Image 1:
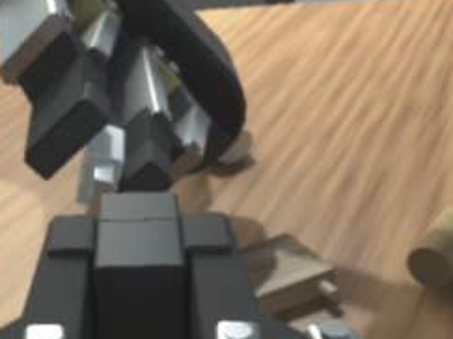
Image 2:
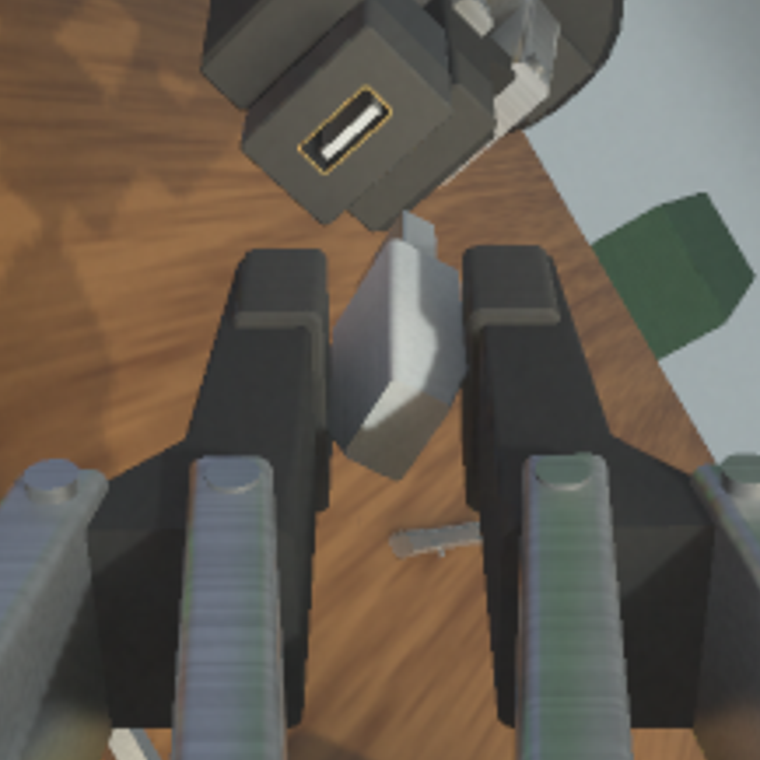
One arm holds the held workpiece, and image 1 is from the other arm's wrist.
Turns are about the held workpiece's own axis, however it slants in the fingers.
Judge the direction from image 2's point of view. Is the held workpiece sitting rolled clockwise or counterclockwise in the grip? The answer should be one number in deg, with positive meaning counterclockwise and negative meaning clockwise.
-30

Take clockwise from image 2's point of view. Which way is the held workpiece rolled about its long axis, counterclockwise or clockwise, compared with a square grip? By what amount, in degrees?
clockwise, 30 deg
